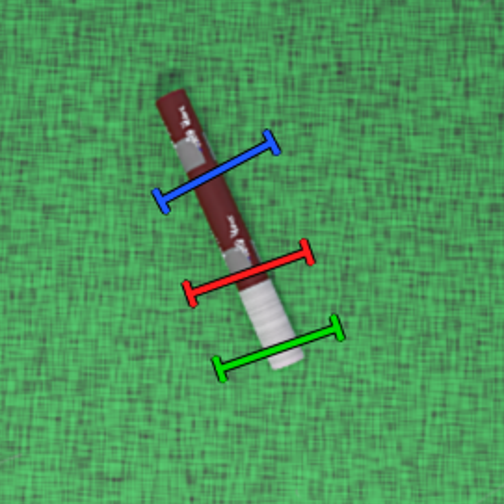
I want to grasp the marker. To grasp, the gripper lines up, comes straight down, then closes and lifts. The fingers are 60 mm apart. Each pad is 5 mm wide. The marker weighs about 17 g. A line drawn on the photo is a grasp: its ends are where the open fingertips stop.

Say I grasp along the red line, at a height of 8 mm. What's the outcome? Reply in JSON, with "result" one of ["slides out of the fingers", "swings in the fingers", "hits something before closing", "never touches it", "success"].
{"result": "success"}
